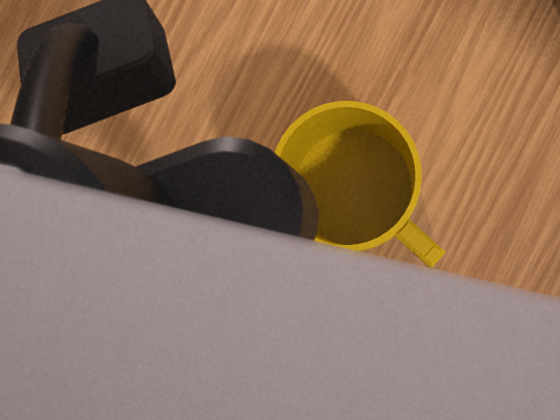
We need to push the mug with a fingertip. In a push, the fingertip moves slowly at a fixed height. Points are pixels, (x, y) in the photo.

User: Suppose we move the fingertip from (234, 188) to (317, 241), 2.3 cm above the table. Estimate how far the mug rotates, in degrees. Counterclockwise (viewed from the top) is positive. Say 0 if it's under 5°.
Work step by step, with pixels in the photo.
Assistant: In the photo, it goes mostly right.
The center of mass is at (358, 190).
The push's line passes below the center of mass.
Pushing right, below the center of mass, turns it counterclockwise.
Answer: 32
